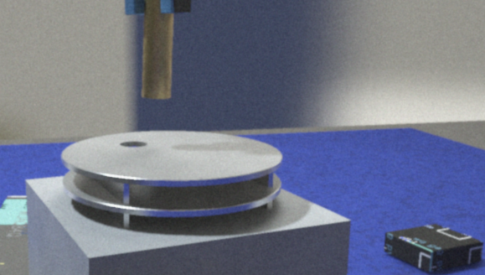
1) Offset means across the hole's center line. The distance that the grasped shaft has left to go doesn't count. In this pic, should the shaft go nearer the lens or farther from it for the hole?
Farther

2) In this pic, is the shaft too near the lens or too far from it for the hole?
Too near

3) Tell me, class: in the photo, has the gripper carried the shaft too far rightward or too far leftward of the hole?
It has carried it too far rightward.

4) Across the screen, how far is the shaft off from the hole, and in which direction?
14.2 mm to the right

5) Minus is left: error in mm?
14.2 mm

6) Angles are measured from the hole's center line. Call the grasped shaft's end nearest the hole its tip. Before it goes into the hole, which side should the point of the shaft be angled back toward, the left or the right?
It should be angled back toward the right.

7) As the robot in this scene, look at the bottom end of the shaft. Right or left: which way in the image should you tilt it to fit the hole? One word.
right

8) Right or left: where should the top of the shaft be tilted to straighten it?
left
